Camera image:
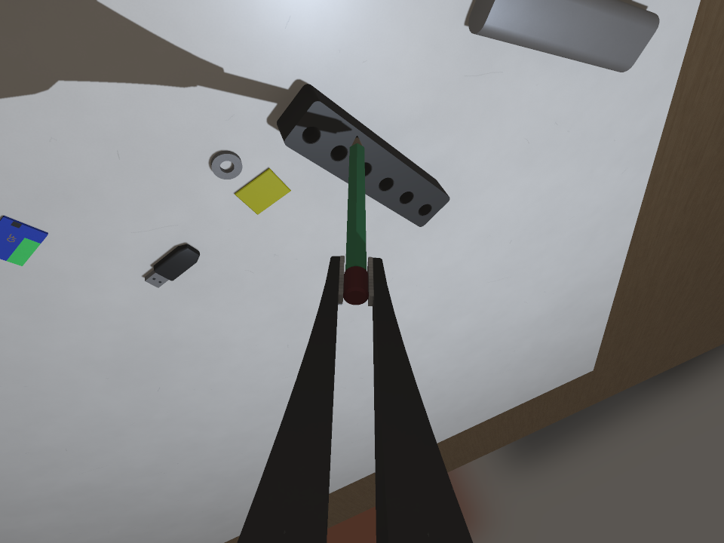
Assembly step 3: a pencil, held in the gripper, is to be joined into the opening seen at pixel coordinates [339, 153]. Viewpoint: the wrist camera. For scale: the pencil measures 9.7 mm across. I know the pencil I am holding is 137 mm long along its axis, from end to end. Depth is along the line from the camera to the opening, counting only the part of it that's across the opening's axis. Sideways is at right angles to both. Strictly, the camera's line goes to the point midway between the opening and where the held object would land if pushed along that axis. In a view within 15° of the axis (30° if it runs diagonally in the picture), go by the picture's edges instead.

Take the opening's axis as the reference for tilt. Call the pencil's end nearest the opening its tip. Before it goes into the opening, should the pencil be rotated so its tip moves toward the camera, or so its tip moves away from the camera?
It should be rotated so its tip moves toward the camera.
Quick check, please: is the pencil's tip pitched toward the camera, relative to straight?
No
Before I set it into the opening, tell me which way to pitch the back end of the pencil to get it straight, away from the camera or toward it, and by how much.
Away from the camera by 13.2°
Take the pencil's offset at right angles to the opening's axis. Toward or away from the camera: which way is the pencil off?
Toward the camera
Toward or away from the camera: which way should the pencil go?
Away from the camera
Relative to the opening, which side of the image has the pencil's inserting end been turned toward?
Right
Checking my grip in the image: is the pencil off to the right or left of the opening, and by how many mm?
Right, 15 mm
